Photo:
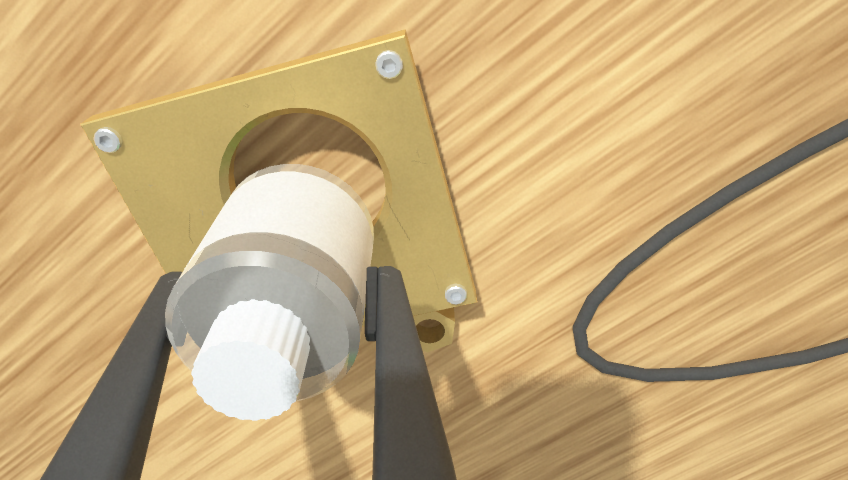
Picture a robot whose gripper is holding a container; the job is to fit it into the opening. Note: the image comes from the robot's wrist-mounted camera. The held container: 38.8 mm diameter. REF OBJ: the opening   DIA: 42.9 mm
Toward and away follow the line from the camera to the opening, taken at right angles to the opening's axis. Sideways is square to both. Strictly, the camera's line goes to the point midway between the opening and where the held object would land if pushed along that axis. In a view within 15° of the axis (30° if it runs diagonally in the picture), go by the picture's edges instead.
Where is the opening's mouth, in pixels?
[306, 191]
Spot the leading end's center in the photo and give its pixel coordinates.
[300, 229]
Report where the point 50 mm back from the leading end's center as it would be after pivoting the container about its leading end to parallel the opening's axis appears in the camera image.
[254, 357]
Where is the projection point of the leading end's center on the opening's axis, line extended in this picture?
[299, 208]
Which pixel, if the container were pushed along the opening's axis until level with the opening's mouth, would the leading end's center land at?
[307, 211]
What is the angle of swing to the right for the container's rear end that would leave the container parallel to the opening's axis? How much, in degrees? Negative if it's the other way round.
0
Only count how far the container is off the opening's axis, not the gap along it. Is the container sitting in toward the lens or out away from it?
out
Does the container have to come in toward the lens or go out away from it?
in
